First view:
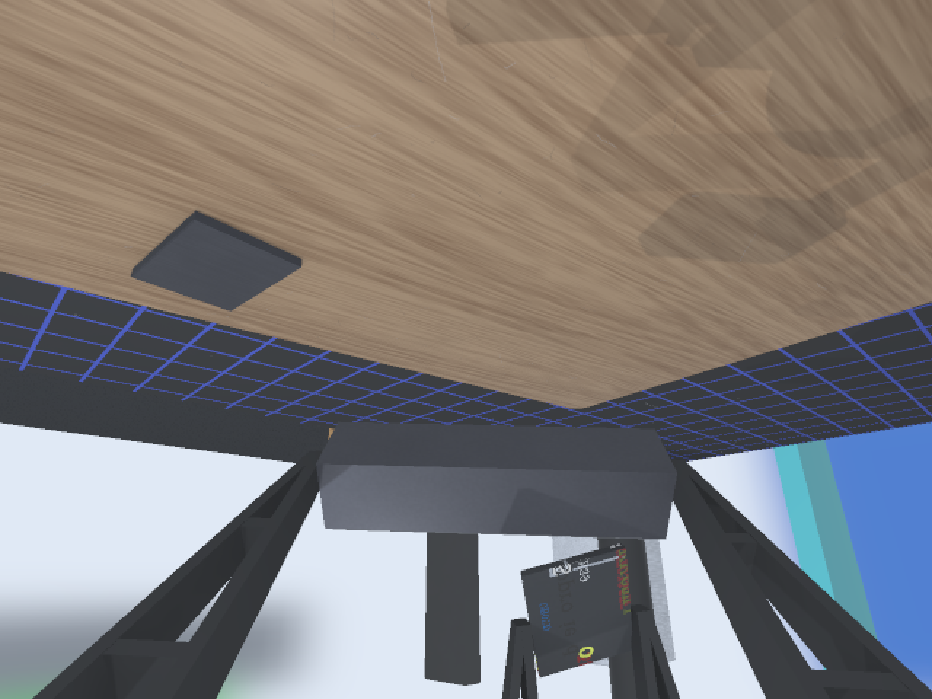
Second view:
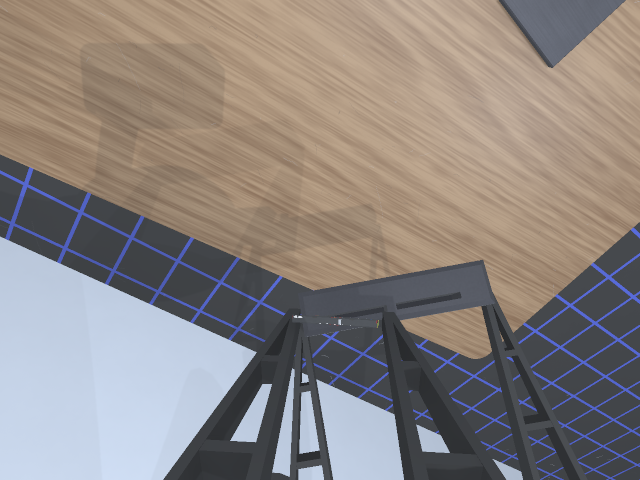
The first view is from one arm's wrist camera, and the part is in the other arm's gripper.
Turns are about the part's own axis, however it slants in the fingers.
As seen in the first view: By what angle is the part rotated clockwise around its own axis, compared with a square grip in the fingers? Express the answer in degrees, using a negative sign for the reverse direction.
-2

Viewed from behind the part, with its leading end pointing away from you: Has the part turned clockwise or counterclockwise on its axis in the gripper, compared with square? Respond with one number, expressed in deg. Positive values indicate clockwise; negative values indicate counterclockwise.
2
